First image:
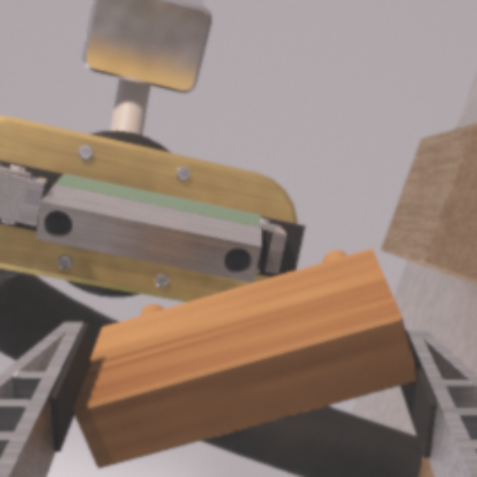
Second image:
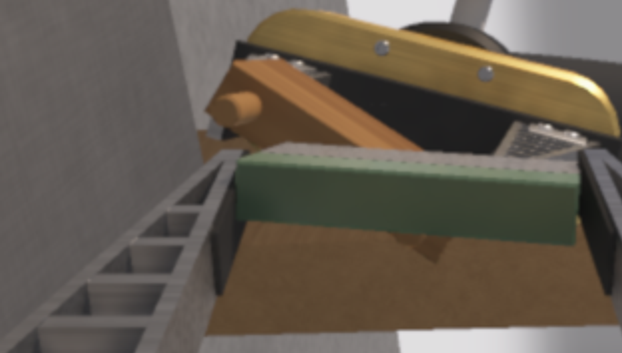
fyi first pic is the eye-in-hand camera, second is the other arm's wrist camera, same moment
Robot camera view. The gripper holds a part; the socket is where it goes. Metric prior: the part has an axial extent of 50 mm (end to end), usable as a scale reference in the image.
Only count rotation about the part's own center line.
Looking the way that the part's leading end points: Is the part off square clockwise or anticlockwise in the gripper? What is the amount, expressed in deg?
18° anticlockwise
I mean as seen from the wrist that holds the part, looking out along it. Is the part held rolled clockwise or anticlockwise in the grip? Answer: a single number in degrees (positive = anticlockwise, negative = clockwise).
+18
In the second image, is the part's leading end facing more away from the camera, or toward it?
toward
